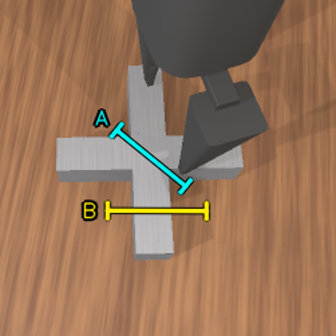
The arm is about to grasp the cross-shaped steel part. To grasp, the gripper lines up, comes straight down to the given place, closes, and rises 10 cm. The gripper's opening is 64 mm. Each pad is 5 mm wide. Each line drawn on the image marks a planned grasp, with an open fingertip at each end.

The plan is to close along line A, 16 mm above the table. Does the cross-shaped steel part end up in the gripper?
Yes.
